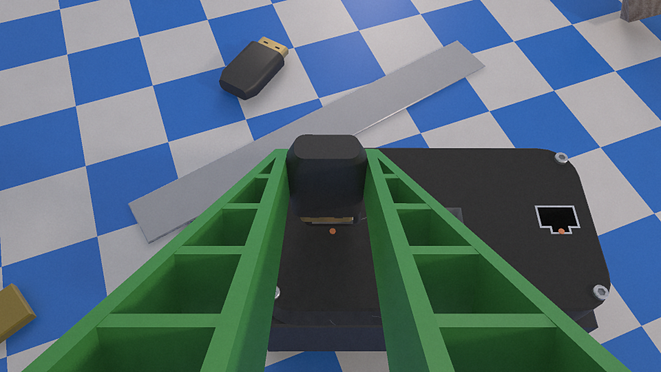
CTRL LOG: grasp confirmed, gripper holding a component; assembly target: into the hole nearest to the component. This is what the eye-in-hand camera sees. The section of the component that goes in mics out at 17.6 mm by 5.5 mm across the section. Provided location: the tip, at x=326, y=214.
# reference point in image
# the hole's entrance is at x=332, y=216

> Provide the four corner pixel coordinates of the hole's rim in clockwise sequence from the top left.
x=306, y=208, x=358, y=209, x=358, y=223, x=306, y=223
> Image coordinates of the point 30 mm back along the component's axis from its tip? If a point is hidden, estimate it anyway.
x=326, y=165
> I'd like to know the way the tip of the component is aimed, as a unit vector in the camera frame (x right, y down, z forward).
[-0.01, 0.52, 0.86]
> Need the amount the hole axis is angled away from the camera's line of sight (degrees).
27.8°
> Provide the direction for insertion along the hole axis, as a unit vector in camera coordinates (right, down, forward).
[-0.01, 0.52, 0.86]
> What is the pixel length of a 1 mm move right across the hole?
2.9
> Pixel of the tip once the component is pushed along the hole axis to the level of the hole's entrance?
x=326, y=219
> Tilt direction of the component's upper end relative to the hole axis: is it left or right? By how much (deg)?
0.0°
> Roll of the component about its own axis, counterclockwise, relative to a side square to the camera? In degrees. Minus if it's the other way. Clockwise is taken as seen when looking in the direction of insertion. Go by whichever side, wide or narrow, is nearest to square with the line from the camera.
0.1
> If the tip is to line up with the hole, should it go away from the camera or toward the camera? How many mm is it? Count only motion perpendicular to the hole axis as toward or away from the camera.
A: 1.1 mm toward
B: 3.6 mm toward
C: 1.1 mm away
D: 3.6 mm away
C
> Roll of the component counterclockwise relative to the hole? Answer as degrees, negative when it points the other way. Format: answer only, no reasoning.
0.0
